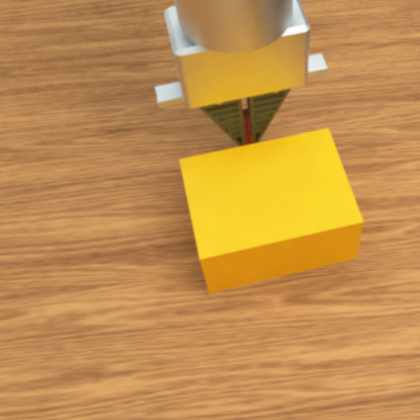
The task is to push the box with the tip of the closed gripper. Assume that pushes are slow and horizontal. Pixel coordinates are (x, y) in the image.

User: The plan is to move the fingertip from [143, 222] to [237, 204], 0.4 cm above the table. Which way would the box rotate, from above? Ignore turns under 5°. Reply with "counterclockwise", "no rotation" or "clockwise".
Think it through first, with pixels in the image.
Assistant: In the image, it goes mostly right.
The center of mass is at [269, 209]. Projected to the push's height, it's at [270, 225].
The push's line passes above the center of mass.
Pushing right, above the center of mass, turns it clockwise.
Answer: clockwise
